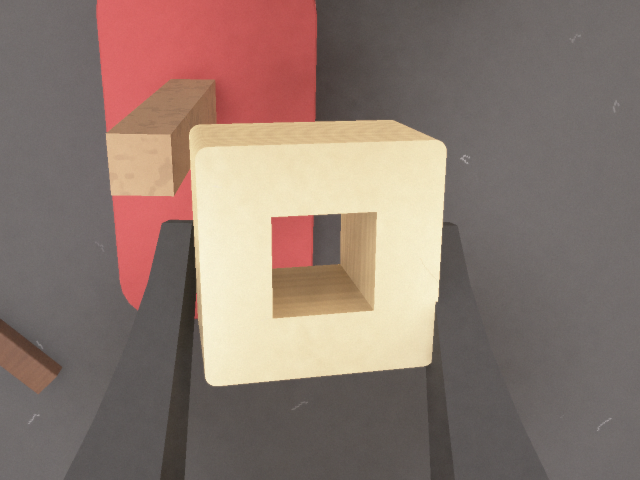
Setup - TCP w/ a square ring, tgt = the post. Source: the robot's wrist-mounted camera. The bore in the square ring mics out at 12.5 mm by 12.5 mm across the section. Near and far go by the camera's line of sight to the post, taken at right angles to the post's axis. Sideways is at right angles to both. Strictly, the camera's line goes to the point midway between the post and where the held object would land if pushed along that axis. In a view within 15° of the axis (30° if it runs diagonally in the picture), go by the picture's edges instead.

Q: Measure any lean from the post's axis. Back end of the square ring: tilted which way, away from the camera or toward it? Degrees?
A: Toward the camera, 8°

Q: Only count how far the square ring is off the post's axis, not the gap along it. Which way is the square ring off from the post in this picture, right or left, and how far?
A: Right, 25 mm

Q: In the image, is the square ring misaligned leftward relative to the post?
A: No

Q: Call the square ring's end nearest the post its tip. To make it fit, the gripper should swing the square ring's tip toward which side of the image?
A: Right

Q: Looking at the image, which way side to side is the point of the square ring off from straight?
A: Left
